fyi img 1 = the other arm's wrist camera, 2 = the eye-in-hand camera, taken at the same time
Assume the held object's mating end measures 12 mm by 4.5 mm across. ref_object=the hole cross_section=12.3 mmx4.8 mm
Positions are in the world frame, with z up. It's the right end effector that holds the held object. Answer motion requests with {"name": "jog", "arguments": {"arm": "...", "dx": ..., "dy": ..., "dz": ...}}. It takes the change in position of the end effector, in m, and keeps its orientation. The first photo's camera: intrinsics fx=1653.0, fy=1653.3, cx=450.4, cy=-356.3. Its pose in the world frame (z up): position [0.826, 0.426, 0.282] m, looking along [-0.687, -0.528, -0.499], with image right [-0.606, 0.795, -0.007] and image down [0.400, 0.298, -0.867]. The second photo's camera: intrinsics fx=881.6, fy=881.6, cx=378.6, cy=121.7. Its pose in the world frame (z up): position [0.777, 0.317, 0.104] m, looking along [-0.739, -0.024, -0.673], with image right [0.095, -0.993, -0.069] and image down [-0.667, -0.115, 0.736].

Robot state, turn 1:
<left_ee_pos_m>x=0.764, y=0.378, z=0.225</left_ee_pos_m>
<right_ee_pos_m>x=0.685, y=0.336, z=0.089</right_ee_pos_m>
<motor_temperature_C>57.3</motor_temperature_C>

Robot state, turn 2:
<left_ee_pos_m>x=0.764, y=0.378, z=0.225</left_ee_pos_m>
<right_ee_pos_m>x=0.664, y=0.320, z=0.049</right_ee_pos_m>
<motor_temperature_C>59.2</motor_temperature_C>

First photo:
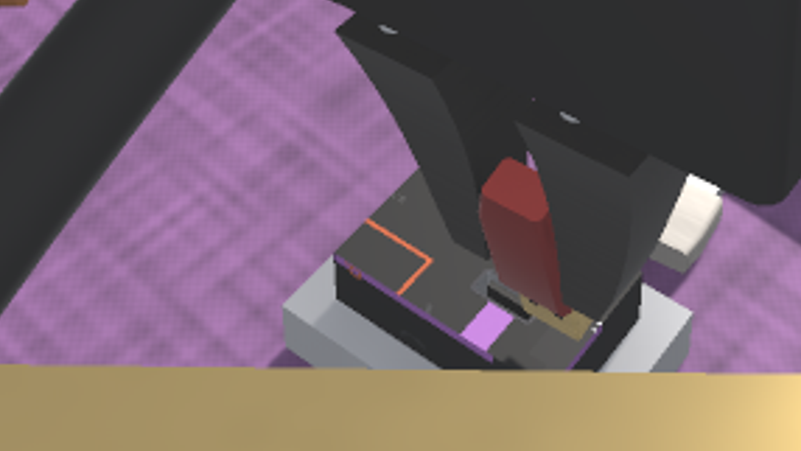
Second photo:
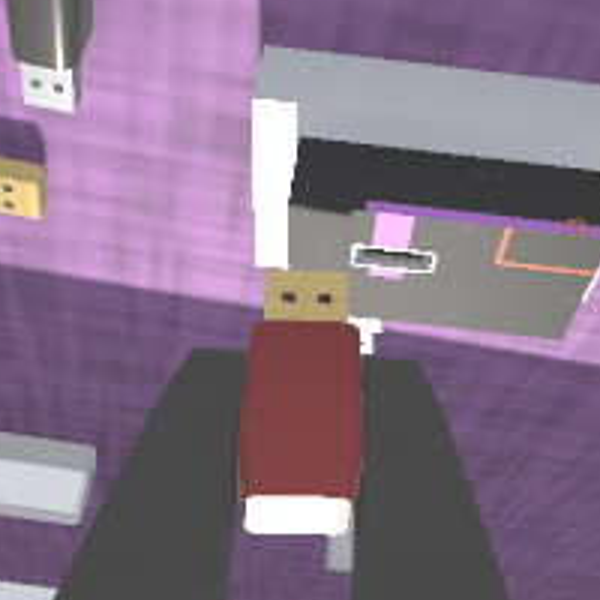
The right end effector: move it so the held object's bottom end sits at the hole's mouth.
{"name": "jog", "arguments": {"arm": "right", "dx": -0.003, "dy": -0.013, "dz": -0.007}}
